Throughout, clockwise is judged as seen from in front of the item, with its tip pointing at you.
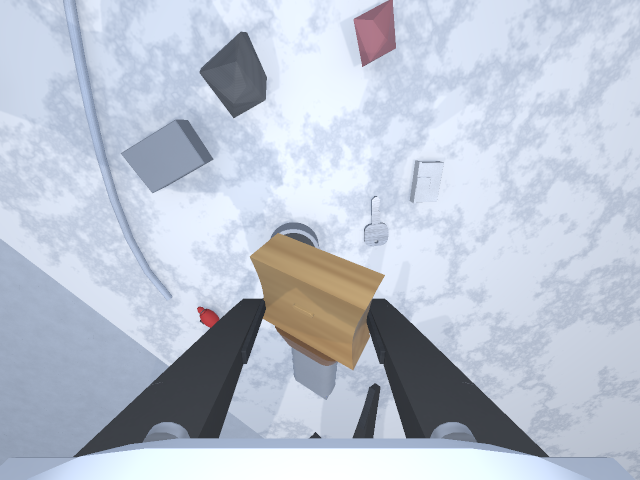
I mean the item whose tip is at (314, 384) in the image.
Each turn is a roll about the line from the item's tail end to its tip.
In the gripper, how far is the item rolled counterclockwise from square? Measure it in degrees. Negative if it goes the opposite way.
31
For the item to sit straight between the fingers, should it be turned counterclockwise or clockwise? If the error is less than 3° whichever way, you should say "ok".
Clockwise
